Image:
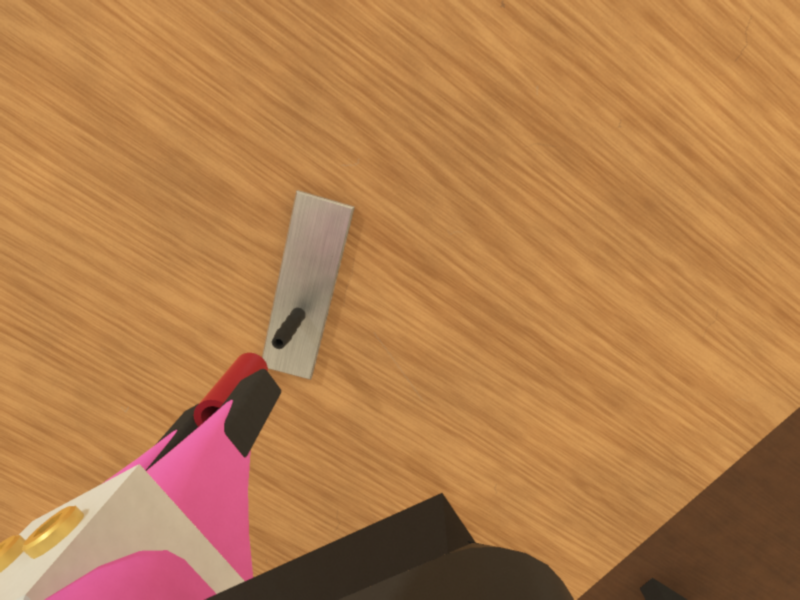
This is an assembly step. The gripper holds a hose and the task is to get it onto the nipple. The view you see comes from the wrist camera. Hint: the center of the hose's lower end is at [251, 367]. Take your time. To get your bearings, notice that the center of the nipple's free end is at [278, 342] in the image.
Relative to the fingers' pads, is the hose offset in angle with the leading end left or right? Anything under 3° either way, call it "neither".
neither

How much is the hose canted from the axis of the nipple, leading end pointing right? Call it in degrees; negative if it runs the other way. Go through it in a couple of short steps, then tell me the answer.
Leading end at [251, 367]
10 mm back along its center line: [239, 383]
If it were straight, that would be at [239, 383]
The difference has a component of 0.0 px right
At about 3.43 px/mm, that's 0.0 / 3.43 = 0.0 mm
Its tail end leans asin(0.0 / 10) = 0° that way
So: 0

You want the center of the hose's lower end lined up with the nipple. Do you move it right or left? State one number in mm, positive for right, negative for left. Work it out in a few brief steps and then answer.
Leading end at [251, 367], nipple at [278, 342]
Gap along the axis ≈ 19.8 mm
Pushed straight on, it lands at [270, 341]
Its miss has a component of 7.9 px left
Scale that way ≈ 2.82 px/mm
Offset = 7.9 / 2.82 = 2.8 mm
So: 2.8

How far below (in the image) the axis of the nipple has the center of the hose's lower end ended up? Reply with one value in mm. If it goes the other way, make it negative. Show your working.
Leading end at [251, 367], nipple at [278, 342]
Gap along the axis ≈ 19.8 mm
Pushed straight on, it lands at [270, 341]
Its miss has a component of 1.1 px toward the top of the picture
Scale that way ≈ 2.62 px/mm
Offset = 1.1 / 2.62 = 0.4 mm
So: -0.4

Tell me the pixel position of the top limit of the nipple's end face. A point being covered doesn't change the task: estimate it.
[278, 336]

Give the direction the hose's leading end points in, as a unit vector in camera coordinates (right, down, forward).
[0.02, -0.31, 0.95]

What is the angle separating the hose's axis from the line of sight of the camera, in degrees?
33°
